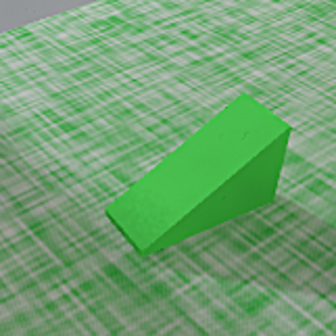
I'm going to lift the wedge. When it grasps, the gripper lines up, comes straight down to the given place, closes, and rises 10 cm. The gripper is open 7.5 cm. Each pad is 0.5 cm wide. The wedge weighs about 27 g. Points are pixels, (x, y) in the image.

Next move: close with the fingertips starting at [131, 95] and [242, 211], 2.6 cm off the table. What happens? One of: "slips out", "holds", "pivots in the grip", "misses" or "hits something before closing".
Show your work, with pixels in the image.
Way in: clear.
Between the pads: nothing. They close 0.6 cm short of it.
Answer: misses
